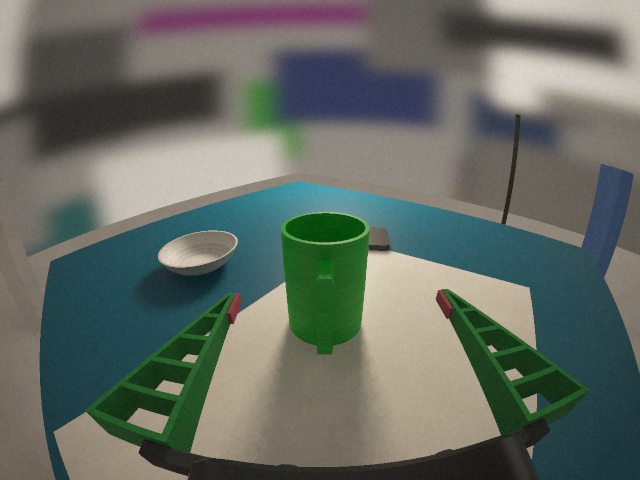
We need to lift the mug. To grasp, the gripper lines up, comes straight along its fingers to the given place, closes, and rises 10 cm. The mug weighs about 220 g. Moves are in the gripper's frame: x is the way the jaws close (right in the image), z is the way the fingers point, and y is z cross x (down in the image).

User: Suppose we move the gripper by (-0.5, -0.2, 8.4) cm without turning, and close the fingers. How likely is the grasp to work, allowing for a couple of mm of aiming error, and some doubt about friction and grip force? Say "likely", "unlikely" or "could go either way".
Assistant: likely
